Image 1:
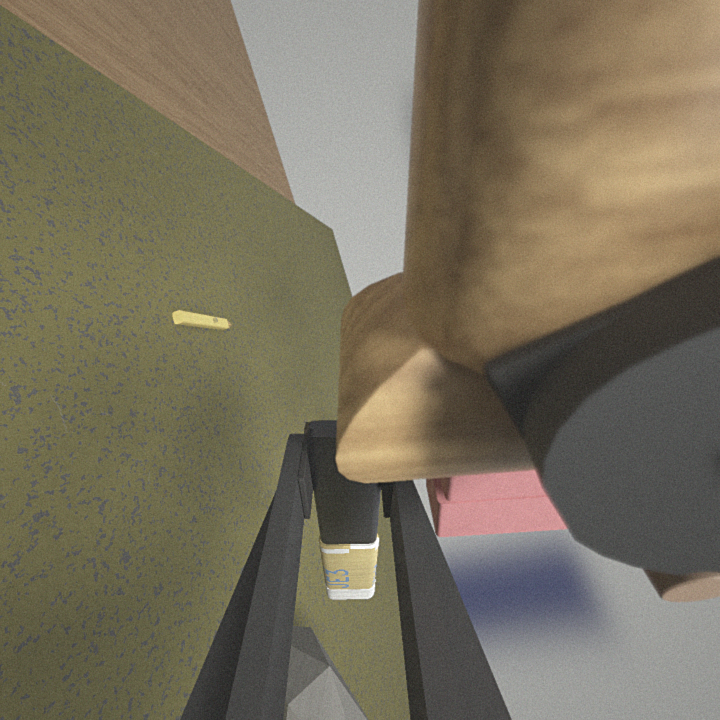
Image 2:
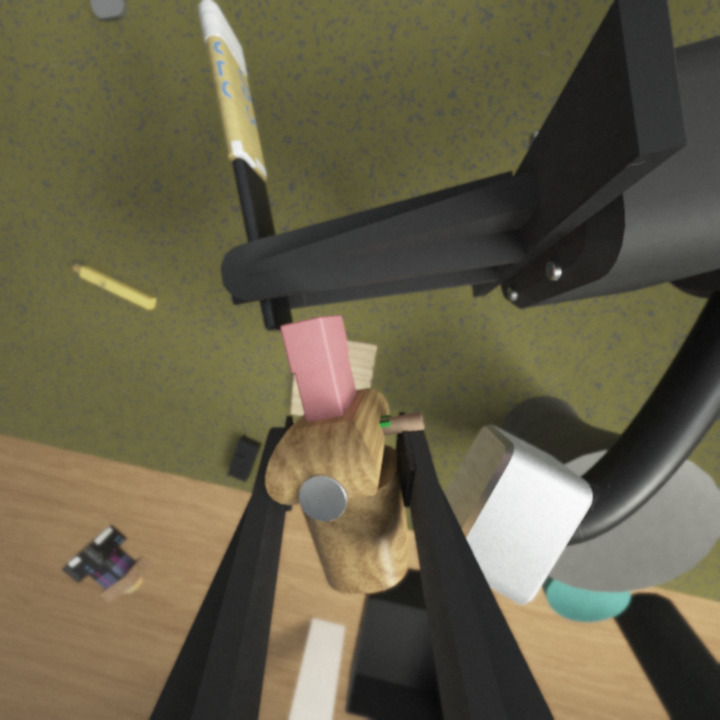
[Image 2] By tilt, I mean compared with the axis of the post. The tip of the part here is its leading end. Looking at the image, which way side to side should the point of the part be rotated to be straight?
Right
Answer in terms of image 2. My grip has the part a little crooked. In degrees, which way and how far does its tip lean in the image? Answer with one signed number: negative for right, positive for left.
2°
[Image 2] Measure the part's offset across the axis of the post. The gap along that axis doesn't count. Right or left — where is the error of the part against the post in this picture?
Right
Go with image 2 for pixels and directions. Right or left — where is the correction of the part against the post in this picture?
Left
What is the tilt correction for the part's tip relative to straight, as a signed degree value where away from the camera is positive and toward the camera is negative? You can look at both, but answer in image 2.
+6°
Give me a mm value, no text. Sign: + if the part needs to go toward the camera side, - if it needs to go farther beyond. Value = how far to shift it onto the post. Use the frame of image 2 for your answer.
-30.8
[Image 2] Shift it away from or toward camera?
Away
